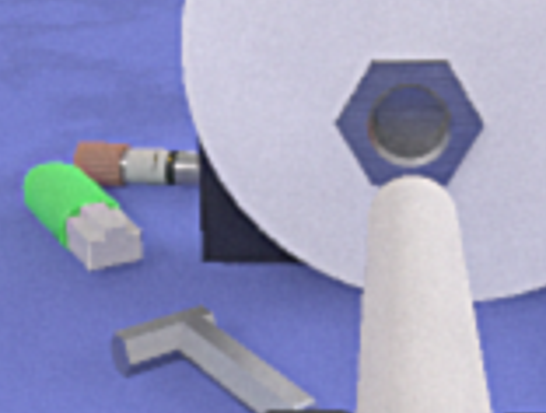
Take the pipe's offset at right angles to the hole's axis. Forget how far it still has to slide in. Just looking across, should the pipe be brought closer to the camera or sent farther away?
farther away
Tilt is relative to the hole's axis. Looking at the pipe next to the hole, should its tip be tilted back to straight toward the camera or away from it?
Its tip should be tilted back toward the camera.
